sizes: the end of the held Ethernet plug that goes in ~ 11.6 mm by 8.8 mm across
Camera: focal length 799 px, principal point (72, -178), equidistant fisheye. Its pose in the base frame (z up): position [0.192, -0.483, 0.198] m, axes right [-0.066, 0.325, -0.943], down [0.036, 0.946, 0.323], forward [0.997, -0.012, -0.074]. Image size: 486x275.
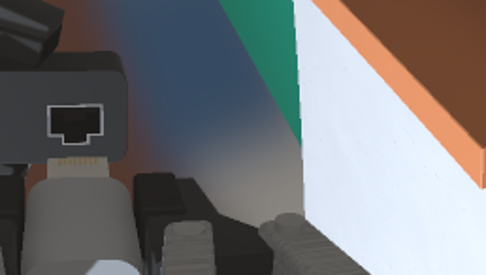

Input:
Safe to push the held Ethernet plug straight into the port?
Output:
Yes. It's lined up and straight, so slide it straight in.
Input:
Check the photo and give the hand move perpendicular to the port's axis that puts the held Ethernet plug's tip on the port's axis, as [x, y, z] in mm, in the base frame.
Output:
[0.0, 0.0, 0.0]
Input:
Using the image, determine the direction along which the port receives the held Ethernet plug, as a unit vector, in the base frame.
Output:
[1.00, 0.00, -0.06]
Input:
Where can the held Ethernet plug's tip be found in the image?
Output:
(77, 172)
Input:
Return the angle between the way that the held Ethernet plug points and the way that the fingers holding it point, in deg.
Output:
0
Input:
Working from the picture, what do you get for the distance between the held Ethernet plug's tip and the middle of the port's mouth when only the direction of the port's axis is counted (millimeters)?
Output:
30
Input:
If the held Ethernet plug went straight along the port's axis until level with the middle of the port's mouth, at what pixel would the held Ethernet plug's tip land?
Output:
(75, 120)
